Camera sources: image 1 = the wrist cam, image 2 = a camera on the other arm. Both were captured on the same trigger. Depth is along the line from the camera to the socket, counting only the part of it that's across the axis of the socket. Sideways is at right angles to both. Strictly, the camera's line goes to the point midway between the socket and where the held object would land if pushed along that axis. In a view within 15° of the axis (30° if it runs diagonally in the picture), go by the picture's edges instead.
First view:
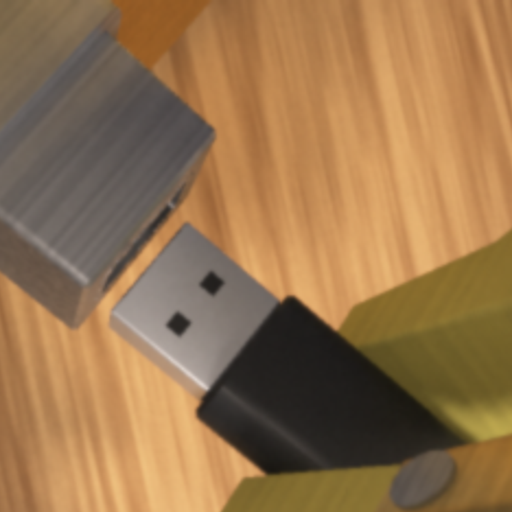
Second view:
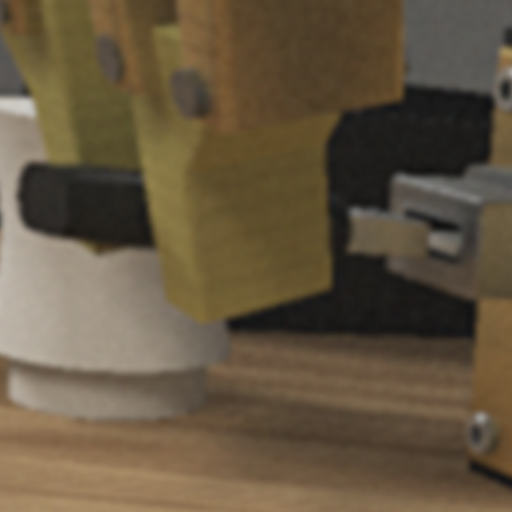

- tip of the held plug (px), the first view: [146, 274]
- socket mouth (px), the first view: [143, 238]
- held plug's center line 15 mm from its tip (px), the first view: [263, 372]
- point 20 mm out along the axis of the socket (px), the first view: [297, 369]
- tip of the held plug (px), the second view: [404, 234]
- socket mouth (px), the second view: [431, 236]
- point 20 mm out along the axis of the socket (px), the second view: [290, 234]
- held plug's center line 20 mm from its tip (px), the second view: [260, 220]
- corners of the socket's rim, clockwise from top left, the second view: [405, 208], [461, 225], [458, 266], [402, 247]
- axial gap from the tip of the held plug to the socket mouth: 2.3 mm
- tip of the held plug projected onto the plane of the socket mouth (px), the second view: [419, 235]
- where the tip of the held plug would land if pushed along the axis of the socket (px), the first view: [127, 258]

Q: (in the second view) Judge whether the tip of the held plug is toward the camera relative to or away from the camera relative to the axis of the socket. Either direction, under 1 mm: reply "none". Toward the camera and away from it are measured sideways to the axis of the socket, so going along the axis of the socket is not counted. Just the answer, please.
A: away

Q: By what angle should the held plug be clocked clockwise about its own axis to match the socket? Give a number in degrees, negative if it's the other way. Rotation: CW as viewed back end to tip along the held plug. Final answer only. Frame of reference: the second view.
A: 3

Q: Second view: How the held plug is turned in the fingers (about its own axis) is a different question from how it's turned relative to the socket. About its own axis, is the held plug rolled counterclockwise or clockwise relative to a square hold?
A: counterclockwise

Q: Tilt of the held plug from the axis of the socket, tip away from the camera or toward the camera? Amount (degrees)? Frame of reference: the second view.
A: toward, 1°
